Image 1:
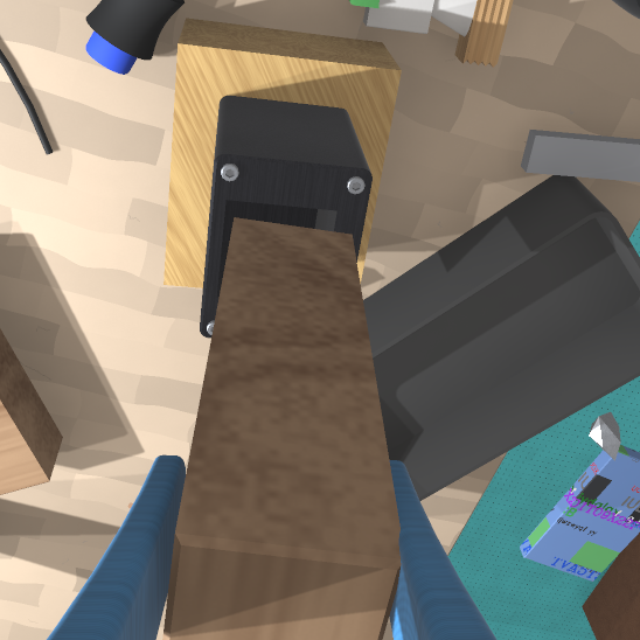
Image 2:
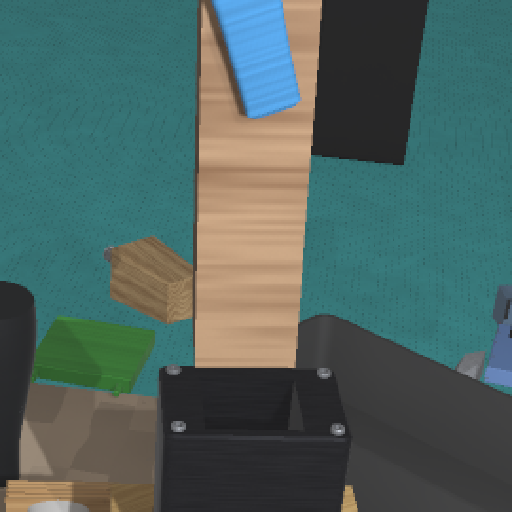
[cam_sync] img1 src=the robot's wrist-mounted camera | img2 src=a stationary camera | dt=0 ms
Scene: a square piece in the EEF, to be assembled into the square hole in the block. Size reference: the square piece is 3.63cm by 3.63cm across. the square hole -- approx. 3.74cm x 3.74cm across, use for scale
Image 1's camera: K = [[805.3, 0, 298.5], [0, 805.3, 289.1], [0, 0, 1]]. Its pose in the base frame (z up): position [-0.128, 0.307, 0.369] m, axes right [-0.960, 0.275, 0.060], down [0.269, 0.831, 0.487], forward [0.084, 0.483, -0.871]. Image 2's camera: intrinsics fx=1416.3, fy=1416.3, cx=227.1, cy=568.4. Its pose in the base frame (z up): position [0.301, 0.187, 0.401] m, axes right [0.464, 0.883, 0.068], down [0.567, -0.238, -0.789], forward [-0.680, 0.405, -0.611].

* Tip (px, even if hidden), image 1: (284, 277)
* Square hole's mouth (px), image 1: (275, 255)
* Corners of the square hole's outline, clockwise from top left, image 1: (226, 199), (337, 210), (321, 306), (216, 297)
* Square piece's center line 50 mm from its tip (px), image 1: (282, 360)
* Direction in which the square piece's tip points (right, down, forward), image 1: [0.00, -0.45, 0.90]
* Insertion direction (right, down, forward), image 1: [-0.06, -0.49, 0.87]
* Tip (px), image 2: (242, 342)
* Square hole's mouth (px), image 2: (250, 403)
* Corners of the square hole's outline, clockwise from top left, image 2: (199, 377), (293, 380), (304, 431), (205, 429)
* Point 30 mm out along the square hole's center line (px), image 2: (257, 334)
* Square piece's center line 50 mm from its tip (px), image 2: (247, 220)
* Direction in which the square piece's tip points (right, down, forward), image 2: [-0.03, 0.75, 0.66]
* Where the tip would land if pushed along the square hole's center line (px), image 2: (237, 401)
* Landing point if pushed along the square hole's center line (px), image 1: (281, 242)
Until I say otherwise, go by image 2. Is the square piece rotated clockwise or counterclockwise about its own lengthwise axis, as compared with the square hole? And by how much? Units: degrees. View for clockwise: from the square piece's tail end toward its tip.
Clockwise, 1°
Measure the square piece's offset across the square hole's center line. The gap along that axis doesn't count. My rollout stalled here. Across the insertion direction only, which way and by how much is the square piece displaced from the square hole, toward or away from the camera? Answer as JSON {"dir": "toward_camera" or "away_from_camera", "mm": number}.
{"dir": "away_from_camera", "mm": 0.8}
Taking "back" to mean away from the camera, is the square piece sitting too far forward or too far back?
too far back
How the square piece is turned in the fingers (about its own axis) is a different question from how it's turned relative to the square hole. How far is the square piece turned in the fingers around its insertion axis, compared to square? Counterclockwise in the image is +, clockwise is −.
-7°
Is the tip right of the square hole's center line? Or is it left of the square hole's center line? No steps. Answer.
Left
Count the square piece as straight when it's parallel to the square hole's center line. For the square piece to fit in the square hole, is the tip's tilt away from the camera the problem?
Yes
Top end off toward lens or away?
toward
